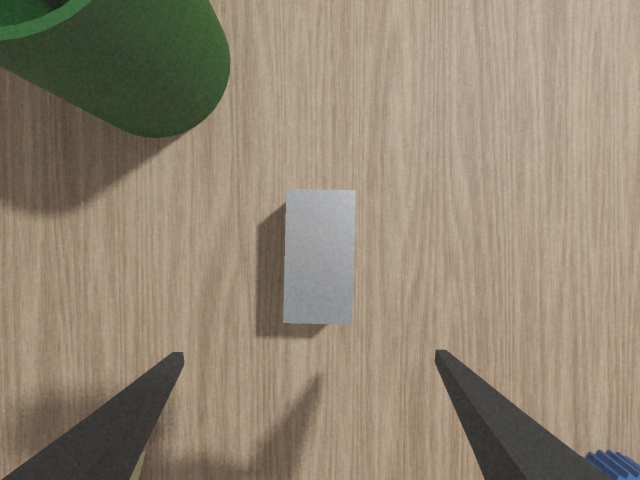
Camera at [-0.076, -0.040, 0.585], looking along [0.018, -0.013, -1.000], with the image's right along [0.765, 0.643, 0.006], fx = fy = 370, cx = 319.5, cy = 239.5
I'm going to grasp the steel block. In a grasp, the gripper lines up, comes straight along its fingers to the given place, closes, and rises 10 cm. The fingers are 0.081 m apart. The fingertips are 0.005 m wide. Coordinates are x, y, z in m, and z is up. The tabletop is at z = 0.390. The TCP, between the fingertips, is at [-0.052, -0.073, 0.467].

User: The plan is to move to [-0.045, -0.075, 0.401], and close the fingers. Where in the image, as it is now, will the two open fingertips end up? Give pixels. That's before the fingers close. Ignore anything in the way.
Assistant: [238, 325] and [399, 323]

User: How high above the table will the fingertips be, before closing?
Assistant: 0.011 m

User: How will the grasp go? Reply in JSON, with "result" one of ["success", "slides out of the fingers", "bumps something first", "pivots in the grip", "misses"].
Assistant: {"result": "misses"}

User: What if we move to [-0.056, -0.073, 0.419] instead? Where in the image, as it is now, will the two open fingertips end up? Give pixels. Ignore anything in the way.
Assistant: [214, 317] and [393, 316]

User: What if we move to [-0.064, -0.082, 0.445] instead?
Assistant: [163, 336] and [375, 334]
